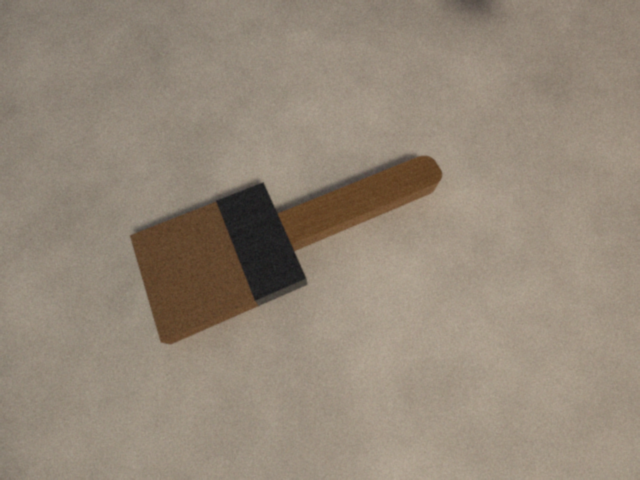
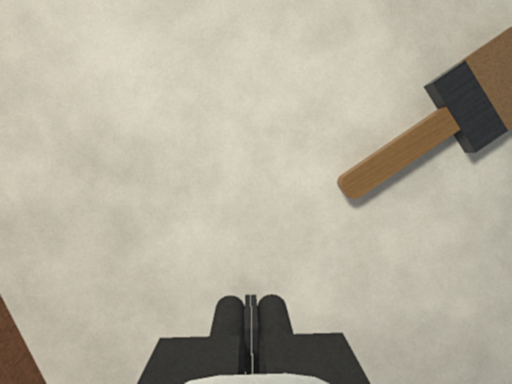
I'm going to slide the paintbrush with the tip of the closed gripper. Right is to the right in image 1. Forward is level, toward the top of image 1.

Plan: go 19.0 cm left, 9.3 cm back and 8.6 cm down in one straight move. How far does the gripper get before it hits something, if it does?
All the way
